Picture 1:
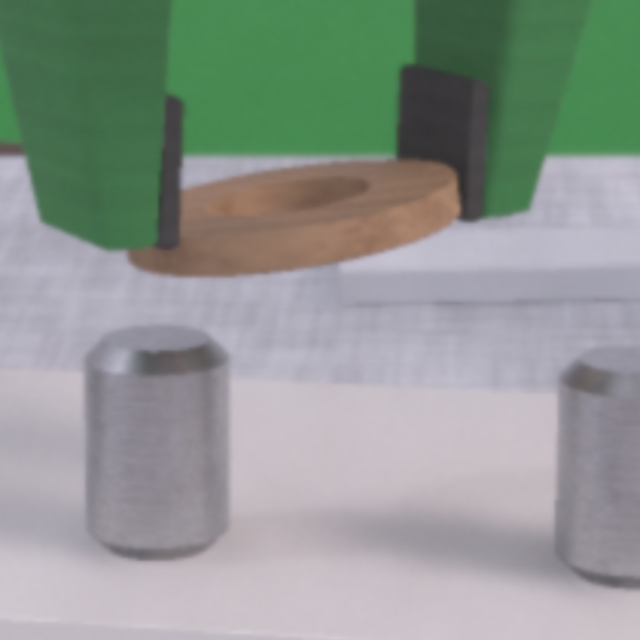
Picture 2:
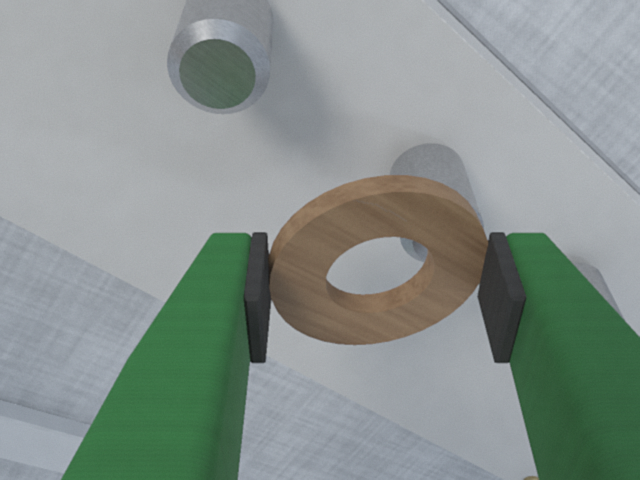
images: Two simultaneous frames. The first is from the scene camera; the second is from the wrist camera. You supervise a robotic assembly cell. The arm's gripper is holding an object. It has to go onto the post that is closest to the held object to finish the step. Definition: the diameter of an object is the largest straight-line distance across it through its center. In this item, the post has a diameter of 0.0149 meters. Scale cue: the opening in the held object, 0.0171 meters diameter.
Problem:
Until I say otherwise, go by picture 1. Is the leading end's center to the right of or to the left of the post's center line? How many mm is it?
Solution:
right, 14.0 mm
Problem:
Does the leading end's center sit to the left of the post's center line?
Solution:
no
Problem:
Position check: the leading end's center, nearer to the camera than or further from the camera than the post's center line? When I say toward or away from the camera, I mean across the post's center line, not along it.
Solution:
further
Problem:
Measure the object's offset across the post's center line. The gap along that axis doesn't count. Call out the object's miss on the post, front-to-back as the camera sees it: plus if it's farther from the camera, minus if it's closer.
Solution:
+2.1 mm
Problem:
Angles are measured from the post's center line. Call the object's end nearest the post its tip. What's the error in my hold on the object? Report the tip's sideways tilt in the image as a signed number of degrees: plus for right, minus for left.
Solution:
8°
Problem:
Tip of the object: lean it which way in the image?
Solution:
Left
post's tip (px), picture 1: [156, 337]
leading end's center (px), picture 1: [293, 234]
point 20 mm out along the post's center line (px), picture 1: [154, 144]
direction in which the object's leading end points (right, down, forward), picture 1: [0.14, 0.97, 0.19]
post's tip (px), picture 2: [443, 240]
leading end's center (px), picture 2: [375, 258]
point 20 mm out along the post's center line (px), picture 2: [465, 324]
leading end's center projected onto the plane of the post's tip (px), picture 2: [369, 218]
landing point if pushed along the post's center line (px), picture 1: [293, 331]
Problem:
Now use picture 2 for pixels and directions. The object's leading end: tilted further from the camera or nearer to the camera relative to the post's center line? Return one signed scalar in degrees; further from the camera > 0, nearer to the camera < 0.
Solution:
-6
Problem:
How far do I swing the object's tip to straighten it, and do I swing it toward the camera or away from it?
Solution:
6°, away from the camera
